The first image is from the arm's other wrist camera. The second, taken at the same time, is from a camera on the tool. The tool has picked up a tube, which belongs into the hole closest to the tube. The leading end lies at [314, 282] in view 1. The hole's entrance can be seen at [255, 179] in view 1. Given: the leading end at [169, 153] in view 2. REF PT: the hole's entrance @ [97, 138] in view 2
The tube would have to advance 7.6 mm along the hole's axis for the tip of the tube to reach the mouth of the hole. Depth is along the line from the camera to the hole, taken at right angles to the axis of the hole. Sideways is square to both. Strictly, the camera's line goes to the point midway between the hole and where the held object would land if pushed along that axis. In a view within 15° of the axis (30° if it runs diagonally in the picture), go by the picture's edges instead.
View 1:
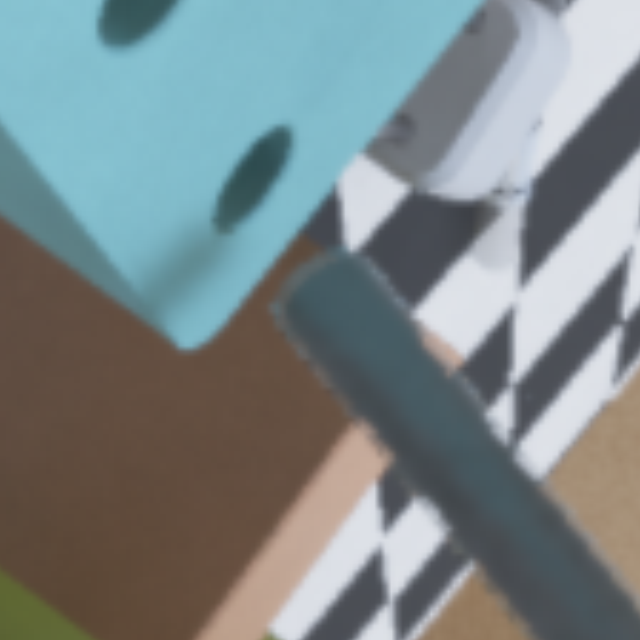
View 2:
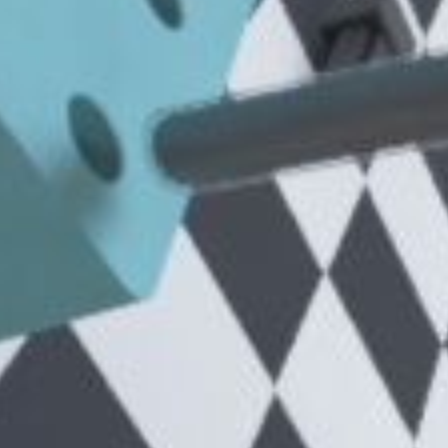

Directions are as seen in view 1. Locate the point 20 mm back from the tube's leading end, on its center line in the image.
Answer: [476, 483]

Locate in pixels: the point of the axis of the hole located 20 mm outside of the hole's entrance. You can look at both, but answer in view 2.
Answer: [275, 83]

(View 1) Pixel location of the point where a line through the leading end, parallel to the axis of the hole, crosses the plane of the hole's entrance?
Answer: [234, 223]

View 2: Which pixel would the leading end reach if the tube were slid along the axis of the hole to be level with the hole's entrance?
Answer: [102, 173]

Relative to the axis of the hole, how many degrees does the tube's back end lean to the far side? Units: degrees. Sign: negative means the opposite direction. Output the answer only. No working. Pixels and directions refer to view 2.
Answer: -15

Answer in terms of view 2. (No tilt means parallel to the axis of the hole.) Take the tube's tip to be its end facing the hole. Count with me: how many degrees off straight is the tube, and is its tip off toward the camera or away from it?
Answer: 15 degrees, away from the camera.

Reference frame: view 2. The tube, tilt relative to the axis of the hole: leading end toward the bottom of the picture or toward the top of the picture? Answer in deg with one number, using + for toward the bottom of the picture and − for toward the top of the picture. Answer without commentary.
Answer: -4

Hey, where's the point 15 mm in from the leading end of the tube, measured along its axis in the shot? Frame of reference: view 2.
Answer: [290, 128]

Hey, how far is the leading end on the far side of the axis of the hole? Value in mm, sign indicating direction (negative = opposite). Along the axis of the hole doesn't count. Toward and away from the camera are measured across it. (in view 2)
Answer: -2

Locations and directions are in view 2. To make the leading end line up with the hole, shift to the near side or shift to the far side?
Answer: far side

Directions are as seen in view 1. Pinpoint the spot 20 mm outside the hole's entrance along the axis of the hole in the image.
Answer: [469, 336]
